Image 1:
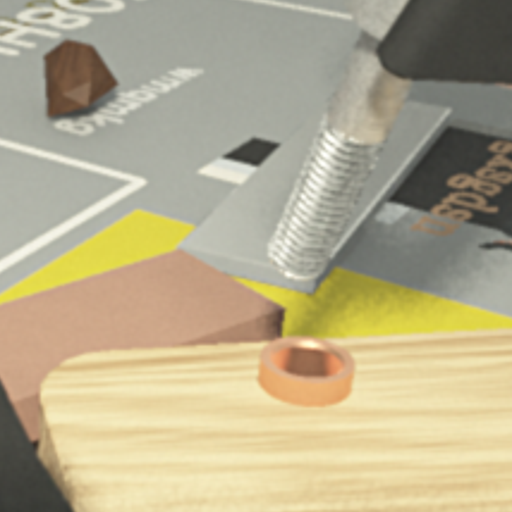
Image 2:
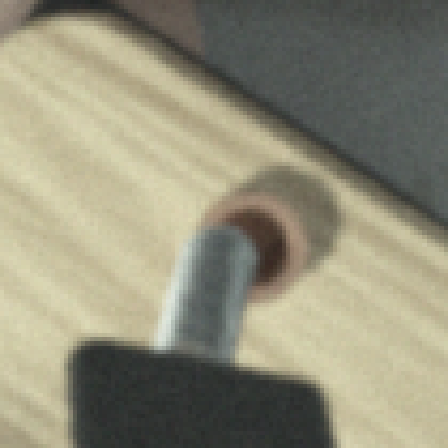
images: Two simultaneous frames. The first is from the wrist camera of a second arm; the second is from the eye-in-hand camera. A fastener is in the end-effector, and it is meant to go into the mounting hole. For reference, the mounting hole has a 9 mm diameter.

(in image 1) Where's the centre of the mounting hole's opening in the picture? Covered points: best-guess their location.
(307, 359)
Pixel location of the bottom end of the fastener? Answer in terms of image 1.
(296, 258)
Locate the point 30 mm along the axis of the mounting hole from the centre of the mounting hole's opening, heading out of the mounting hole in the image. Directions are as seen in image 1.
(333, 158)
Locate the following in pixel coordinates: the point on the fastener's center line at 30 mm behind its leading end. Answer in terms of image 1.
(374, 86)
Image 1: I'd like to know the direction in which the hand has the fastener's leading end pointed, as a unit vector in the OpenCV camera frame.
[-0.10, 0.65, 0.75]
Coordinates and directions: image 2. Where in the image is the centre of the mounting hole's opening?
(250, 249)
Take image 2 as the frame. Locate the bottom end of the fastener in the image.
(218, 257)
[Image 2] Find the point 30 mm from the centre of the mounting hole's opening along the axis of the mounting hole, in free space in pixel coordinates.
(257, 286)
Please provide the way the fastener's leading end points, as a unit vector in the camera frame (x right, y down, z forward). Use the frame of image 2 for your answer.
[0.21, -0.50, 0.84]
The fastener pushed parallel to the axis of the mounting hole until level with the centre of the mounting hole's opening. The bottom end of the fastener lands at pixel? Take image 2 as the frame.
(218, 239)
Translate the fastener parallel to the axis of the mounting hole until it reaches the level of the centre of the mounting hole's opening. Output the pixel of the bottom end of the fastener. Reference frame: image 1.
(283, 364)
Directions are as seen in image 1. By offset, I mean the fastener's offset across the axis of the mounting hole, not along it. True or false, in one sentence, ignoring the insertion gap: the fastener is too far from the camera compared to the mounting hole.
False, it is not too far from the camera.
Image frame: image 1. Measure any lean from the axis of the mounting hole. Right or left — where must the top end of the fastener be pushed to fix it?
It must be pushed to the left.
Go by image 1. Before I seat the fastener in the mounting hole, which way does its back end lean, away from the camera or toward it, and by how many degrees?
Toward the camera, by 18 degrees.
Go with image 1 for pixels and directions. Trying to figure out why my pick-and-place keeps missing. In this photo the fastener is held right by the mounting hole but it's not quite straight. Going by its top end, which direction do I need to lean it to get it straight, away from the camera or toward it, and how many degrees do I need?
Away from the camera, 18°
